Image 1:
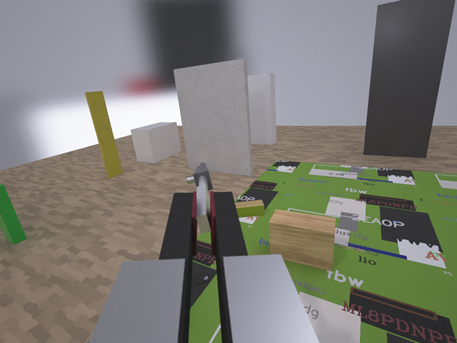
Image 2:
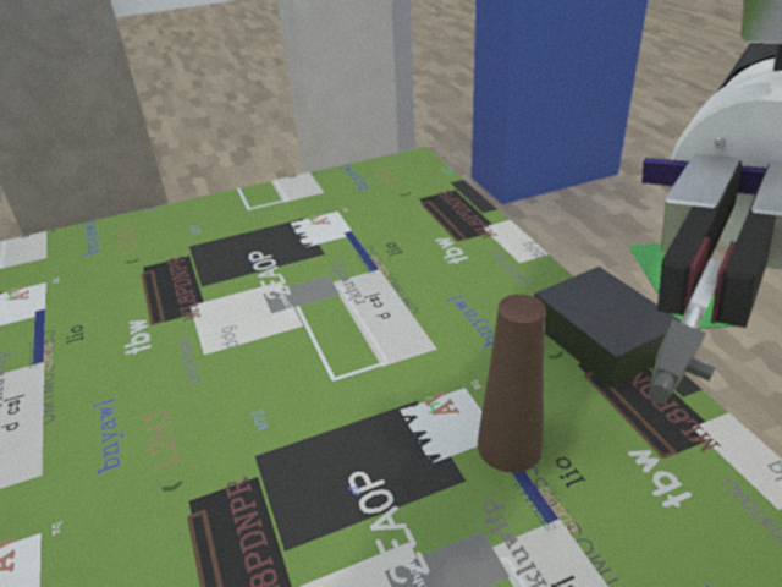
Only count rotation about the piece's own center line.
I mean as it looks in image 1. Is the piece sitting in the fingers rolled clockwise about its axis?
no
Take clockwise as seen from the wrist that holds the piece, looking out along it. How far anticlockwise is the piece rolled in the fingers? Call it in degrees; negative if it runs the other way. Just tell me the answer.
+13
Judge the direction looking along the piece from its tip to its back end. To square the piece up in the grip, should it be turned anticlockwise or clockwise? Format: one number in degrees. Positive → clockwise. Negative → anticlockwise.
-13
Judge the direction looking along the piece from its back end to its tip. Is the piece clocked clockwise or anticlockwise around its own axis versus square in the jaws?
anticlockwise
